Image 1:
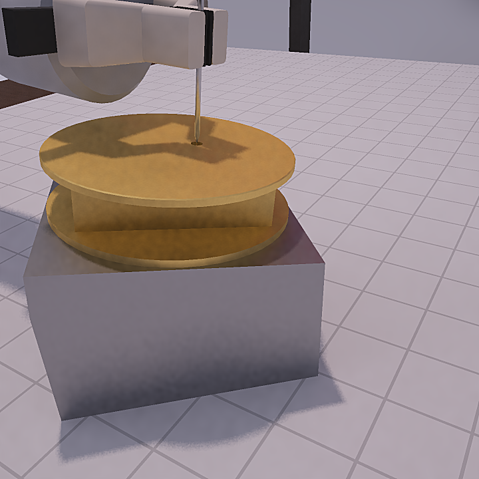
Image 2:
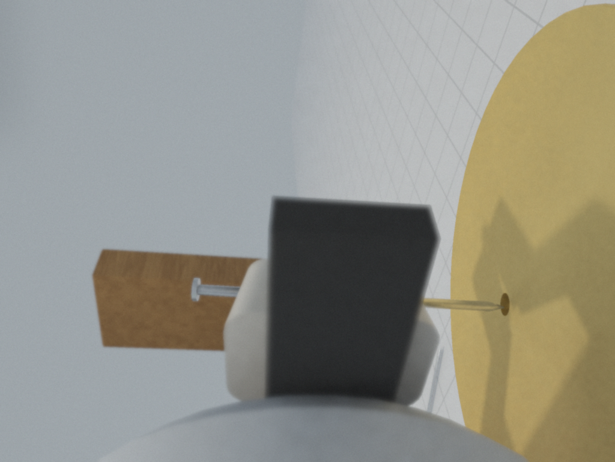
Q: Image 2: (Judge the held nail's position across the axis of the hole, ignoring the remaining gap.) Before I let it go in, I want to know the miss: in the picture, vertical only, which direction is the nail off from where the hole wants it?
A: Down
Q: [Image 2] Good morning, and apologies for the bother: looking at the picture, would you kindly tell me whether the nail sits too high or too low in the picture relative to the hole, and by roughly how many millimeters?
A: Too low, by 0.6 mm
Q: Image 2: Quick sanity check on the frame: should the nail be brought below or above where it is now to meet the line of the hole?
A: Above
